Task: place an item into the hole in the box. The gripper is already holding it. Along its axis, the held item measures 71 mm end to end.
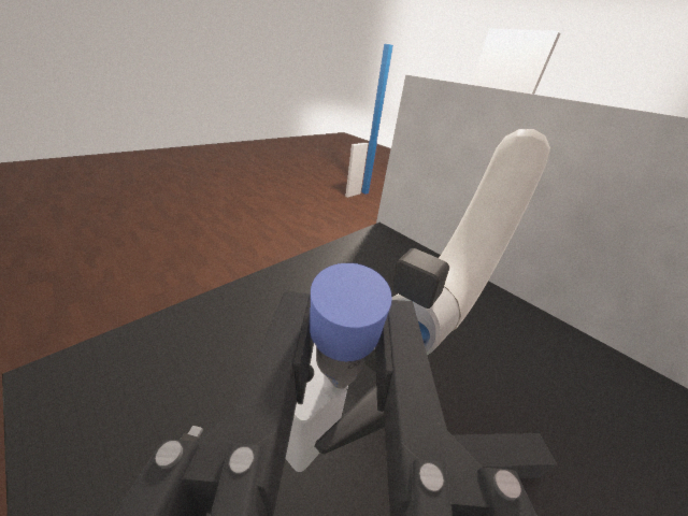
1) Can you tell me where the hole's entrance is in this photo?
[302, 372]
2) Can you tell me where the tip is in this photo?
[335, 386]
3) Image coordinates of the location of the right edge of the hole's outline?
[314, 373]
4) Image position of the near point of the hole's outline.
[300, 383]
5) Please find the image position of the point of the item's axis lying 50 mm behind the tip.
[344, 329]
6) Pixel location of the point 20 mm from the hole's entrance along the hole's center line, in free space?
[303, 346]
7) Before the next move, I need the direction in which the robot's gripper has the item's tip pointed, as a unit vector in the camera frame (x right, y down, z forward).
[-0.09, 0.72, 0.69]
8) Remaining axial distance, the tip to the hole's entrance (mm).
1 mm
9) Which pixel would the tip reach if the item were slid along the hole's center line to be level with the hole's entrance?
[334, 387]
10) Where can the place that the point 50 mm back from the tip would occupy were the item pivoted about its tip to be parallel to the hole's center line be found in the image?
[348, 311]
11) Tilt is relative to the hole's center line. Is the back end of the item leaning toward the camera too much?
Yes
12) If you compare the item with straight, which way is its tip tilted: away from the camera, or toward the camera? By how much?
Away from the camera, 9 degrees
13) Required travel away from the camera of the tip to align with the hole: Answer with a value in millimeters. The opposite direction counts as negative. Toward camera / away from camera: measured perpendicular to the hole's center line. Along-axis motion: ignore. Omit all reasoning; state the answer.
6
